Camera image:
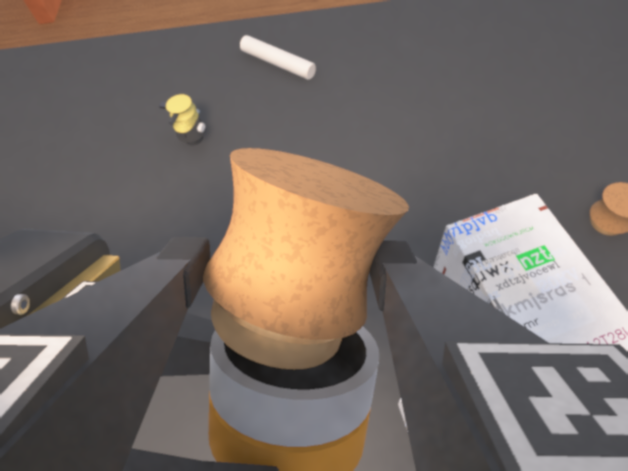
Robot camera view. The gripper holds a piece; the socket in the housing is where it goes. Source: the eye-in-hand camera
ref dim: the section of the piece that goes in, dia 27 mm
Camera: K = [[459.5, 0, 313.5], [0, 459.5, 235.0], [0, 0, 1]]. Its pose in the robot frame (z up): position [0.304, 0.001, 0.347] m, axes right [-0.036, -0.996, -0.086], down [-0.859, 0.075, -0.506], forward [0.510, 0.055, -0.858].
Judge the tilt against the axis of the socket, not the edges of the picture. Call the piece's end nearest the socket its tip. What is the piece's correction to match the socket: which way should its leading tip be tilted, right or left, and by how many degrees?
Right, 11 degrees

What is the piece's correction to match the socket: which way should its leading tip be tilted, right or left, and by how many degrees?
Right, 11 degrees

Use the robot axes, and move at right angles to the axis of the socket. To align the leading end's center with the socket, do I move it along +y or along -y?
-y

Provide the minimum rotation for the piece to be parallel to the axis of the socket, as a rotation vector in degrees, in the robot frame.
[-8, -1, 7]

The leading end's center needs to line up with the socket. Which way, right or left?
right

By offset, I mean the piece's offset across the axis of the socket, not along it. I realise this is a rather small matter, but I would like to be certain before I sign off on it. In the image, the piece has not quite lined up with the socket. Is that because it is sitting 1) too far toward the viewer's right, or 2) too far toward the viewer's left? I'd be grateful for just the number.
2

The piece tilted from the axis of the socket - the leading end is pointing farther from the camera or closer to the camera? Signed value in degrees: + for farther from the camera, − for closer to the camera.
0

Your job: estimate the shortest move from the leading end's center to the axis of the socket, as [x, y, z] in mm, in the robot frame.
[-1.1, -4.5, -0.2]

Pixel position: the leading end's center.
[275, 328]

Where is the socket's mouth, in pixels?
[296, 342]

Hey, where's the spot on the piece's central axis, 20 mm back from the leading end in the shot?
[301, 240]

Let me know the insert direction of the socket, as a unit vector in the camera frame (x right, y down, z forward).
[-0.10, 0.93, 0.34]

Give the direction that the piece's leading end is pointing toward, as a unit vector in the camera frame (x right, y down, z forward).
[-0.28, 0.90, 0.32]

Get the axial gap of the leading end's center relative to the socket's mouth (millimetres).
2.5

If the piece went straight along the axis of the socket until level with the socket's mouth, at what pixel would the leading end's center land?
[274, 338]
